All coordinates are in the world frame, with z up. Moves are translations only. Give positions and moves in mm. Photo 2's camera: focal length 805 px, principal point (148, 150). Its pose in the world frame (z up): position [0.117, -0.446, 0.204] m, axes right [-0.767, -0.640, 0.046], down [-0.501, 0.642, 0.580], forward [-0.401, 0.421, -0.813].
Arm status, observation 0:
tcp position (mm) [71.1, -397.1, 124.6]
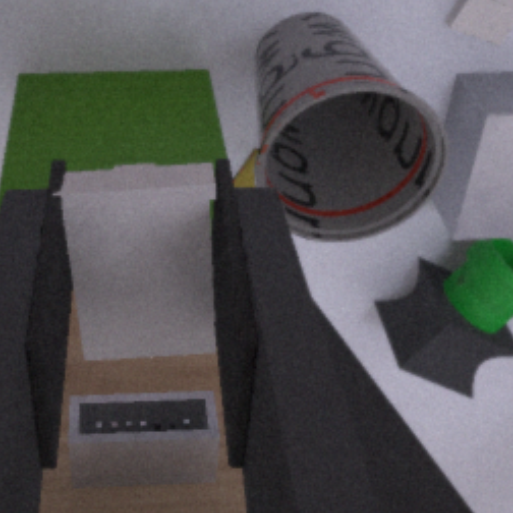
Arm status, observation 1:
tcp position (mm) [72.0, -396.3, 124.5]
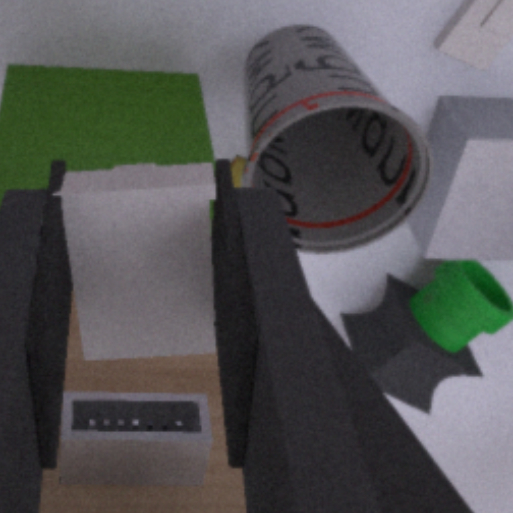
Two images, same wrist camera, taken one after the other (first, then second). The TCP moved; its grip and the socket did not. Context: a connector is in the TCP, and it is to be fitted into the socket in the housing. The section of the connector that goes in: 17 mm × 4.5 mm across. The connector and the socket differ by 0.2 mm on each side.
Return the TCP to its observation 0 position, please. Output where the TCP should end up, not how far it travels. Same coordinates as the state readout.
[71.1, -397.1, 124.6]
